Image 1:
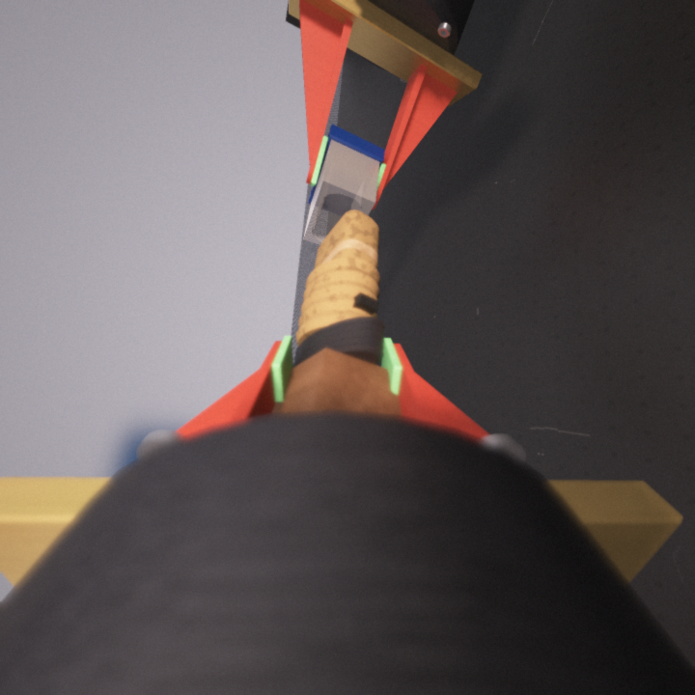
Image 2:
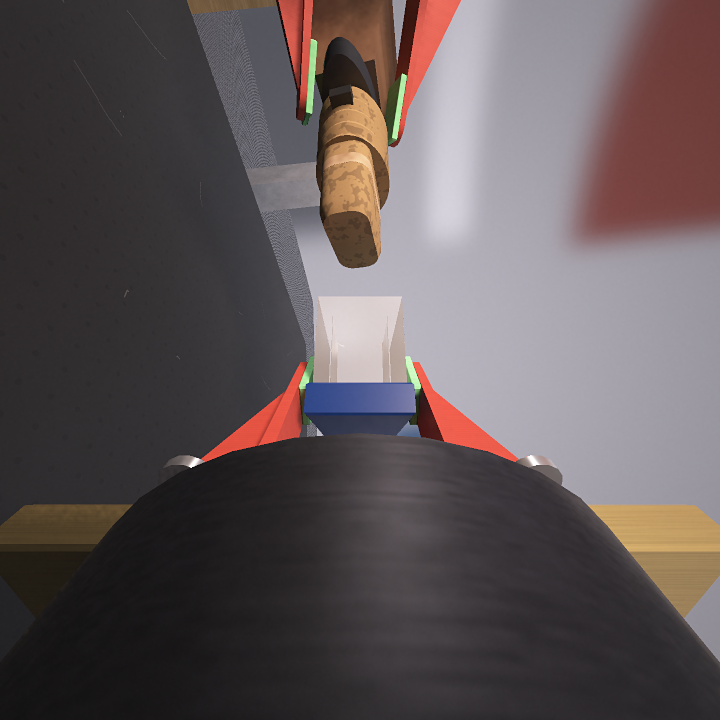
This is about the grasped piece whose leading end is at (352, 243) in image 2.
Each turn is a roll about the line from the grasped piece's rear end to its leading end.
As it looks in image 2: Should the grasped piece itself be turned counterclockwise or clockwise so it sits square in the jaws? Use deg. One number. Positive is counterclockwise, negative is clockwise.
-31

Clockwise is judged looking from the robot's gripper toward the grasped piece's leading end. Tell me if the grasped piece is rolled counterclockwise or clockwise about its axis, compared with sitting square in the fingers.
clockwise

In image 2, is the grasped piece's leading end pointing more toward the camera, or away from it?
toward

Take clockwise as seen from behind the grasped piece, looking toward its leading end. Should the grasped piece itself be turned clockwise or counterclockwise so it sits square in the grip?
counterclockwise
